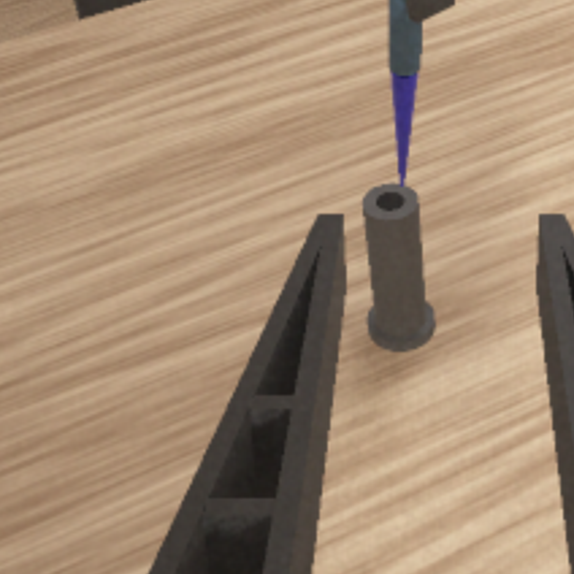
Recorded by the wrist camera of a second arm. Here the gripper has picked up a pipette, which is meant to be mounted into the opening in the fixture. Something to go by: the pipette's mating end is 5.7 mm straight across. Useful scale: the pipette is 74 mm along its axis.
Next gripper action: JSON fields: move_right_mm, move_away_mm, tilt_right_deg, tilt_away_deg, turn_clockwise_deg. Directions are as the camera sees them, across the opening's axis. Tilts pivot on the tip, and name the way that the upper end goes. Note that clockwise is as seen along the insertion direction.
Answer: {"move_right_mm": -3.0, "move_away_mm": 4.6, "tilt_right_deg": -3, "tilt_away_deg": 13, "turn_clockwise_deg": 0}
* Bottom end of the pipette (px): (402, 184)
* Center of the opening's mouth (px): (390, 201)
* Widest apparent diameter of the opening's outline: 29 px
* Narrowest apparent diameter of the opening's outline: 19 px
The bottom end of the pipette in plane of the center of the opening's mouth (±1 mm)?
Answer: No
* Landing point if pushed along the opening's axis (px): (404, 213)
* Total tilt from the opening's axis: 13°
